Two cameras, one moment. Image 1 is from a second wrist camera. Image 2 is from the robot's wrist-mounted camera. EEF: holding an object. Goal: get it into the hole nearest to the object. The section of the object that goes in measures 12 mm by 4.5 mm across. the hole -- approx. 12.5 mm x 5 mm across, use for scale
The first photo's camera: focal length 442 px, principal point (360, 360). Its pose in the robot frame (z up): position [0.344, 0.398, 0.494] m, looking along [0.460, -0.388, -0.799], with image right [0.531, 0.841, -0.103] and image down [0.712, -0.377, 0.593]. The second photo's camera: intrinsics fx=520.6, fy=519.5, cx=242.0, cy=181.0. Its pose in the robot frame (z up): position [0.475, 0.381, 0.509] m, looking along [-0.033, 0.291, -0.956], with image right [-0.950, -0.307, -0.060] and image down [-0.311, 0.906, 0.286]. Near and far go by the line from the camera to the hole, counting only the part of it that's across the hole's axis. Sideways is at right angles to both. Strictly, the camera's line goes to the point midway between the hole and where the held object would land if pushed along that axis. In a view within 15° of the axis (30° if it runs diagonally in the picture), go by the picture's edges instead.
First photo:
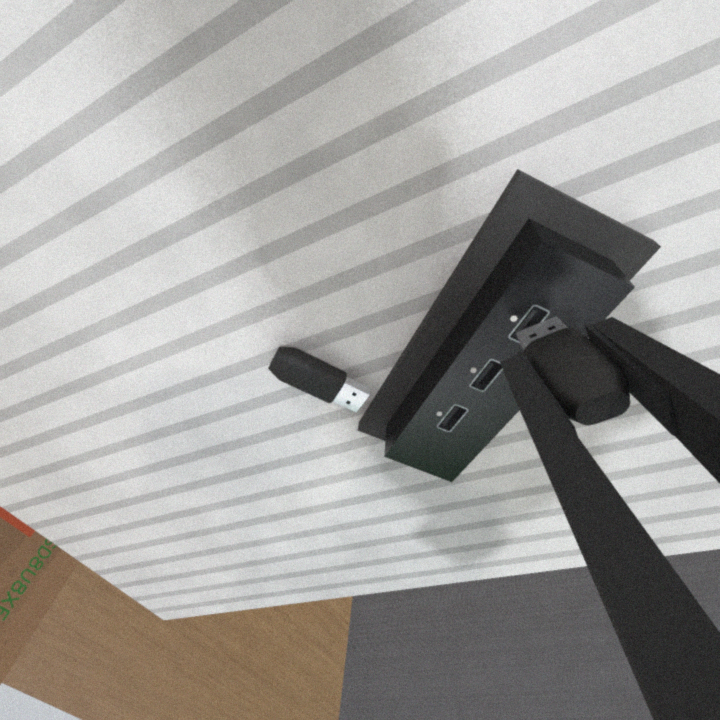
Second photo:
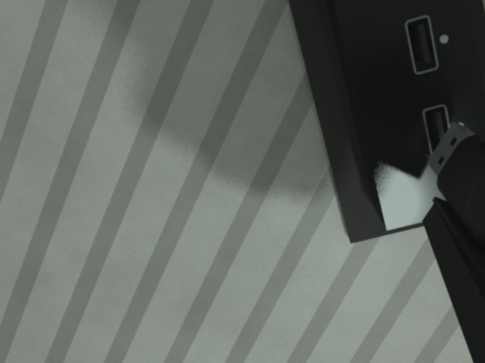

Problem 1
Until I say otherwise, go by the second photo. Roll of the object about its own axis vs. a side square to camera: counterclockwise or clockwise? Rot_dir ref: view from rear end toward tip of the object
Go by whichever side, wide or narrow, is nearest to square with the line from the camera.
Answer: Counterclockwise
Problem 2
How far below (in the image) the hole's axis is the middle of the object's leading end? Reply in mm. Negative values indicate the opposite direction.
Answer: 2.2
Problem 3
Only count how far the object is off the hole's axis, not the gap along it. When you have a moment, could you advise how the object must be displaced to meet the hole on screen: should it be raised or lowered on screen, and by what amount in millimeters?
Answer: Raised, 2.2 mm
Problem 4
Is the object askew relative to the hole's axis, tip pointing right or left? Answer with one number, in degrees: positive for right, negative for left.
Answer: -3
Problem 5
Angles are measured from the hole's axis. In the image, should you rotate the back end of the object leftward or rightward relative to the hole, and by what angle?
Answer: Leftward, 3°
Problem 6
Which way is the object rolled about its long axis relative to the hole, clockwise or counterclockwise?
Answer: Clockwise
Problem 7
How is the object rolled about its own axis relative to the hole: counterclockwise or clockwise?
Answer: Clockwise
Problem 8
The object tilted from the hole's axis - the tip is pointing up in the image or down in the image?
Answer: Up
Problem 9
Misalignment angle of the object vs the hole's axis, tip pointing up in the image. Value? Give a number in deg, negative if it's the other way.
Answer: 10
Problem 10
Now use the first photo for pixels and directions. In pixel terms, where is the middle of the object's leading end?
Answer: (538, 330)
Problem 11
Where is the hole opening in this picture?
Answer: (528, 324)
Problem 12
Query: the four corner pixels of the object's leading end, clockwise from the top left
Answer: (515, 332), (556, 315), (560, 328), (520, 344)
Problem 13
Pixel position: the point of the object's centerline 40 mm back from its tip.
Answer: (599, 405)
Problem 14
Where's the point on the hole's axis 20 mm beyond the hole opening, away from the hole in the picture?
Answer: (543, 364)
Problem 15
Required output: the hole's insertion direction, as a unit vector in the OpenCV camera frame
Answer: [0.10, -0.59, 0.80]
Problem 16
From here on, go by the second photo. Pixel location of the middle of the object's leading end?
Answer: (447, 145)
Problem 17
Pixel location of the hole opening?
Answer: (438, 131)
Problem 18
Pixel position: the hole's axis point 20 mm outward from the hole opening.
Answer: (465, 149)
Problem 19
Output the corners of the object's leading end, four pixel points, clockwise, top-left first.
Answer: (452, 120), (468, 127), (441, 168), (426, 162)
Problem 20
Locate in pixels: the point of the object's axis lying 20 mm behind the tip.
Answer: (479, 181)
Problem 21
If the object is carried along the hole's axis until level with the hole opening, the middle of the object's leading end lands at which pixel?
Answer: (439, 140)
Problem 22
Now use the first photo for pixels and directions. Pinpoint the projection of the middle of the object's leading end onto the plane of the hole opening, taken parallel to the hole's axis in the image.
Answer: (533, 319)
